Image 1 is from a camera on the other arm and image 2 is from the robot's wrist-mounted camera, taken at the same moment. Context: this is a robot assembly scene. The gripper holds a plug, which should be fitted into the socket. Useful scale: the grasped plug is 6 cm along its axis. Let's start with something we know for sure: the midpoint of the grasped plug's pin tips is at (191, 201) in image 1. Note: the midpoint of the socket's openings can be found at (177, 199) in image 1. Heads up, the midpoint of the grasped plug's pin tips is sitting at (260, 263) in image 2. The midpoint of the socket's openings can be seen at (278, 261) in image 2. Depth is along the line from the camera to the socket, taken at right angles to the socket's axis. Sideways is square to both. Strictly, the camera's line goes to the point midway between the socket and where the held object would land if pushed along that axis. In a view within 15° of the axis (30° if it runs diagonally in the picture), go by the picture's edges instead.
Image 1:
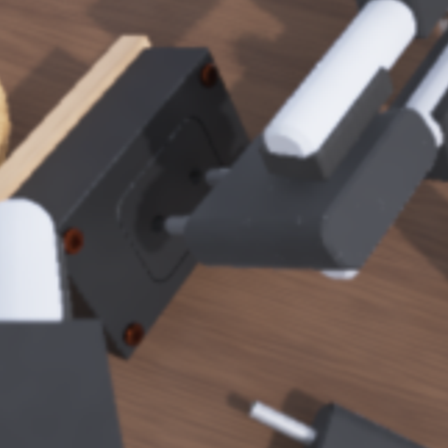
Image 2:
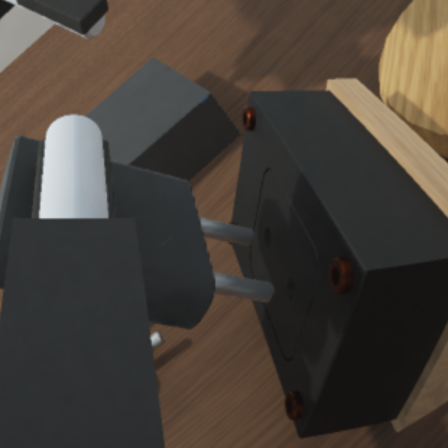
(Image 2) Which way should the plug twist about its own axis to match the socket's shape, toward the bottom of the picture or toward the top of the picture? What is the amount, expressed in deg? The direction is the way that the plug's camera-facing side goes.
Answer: Up, 3 degrees

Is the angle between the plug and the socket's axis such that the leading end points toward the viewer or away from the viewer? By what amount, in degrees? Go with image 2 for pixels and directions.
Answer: Away, 11 degrees

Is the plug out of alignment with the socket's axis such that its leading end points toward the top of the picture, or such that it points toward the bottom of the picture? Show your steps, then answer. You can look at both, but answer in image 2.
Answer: Leading end at (260, 263)
50 mm back along its center line: (46, 214)
If it were straight, that would be at (37, 270)
The difference has a component of 54.0 px toward the top of the picture
At about 4.64 px/mm, that's 54.0 / 4.64 = 11.6 mm
Its back end leans asin(11.6 / 50) = 13° that way, so its leading end points toward the bottom of the picture
Answer: Down
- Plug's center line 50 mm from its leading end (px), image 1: (344, 189)
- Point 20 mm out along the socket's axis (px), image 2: (194, 267)
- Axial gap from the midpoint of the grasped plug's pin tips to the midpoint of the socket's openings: 4.7 mm
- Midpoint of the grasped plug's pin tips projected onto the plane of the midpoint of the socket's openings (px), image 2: (279, 262)
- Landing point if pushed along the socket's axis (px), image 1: (177, 198)

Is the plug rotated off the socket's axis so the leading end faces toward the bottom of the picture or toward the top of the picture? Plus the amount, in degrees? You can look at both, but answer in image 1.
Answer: Down, 10 degrees

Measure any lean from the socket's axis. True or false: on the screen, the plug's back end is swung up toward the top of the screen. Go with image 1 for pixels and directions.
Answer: True

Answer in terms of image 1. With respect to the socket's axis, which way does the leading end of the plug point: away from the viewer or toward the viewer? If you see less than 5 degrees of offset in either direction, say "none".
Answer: Away

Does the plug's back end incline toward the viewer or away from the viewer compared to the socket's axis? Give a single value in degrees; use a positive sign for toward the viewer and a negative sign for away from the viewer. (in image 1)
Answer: 14
